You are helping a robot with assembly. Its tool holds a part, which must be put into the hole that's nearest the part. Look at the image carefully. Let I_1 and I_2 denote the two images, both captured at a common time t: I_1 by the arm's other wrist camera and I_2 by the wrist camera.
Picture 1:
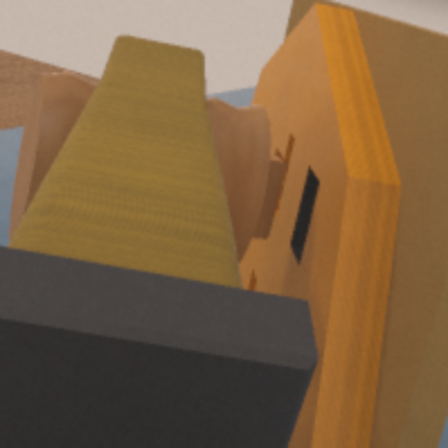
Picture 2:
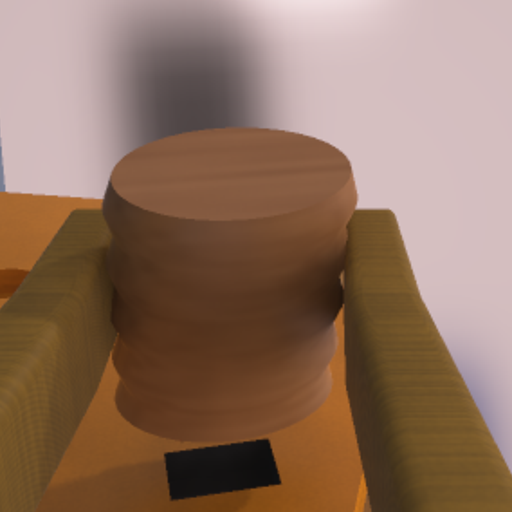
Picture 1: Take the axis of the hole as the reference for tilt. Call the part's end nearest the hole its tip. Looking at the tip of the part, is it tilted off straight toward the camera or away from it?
Away
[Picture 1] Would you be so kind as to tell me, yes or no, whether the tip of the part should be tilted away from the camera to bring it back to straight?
No
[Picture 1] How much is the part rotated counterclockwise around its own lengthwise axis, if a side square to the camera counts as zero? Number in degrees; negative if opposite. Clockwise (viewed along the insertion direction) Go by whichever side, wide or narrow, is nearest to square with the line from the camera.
-15.8
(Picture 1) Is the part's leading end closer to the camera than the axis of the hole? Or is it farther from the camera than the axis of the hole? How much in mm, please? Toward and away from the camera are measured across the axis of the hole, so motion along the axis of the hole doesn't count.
Farther, 5.3 mm
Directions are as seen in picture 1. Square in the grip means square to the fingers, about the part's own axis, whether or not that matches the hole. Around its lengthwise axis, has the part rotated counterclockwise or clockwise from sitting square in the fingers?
Counterclockwise
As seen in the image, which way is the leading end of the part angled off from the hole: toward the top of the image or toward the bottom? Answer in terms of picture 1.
top
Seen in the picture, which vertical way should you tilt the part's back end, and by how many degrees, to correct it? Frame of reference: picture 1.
Up, 2.8°
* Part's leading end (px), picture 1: [268, 192]
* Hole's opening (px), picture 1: [304, 215]
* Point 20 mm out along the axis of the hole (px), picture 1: [213, 198]
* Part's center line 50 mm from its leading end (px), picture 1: [43, 162]
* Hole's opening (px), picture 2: [221, 468]
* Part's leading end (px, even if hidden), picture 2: [224, 410]
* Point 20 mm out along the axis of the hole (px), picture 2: [216, 371]
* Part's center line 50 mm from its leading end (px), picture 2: [233, 190]
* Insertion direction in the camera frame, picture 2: [0.00, 0.90, 0.43]
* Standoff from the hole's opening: 7.6 mm
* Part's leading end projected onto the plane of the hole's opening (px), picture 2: [226, 445]
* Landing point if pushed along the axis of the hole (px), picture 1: [301, 198]
